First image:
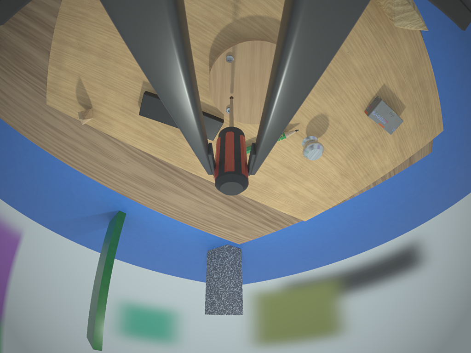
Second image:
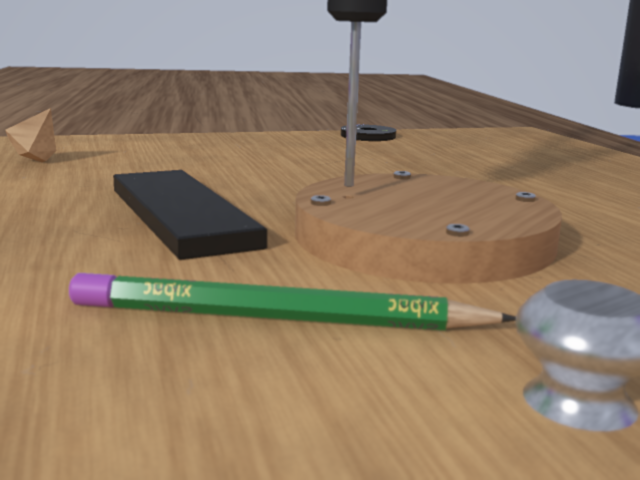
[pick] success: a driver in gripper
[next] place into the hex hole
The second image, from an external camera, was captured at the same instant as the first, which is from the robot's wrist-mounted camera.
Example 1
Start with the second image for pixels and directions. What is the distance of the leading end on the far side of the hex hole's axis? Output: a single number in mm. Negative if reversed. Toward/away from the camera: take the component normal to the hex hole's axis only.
-0.1
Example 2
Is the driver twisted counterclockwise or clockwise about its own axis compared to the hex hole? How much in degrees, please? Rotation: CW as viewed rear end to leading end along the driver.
Can't tell exactly from this view: probably between 29° clockwise and 19° counterclockwise. I'd look again from closer, or from another side.
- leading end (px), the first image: [231, 99]
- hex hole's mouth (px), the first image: [231, 98]
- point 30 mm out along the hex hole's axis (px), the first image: [231, 114]
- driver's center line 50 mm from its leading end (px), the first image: [231, 131]
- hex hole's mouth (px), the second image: [348, 197]
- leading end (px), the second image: [348, 186]
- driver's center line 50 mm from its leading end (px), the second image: [355, 32]
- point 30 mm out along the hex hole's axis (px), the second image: [352, 108]
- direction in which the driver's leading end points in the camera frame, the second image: [-0.03, 0.95, 0.30]
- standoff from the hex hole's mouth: 3.8 mm
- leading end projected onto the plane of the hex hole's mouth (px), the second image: [348, 197]
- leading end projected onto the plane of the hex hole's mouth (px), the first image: [231, 98]
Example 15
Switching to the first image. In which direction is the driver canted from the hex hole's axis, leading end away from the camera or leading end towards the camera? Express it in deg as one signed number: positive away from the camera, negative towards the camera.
0
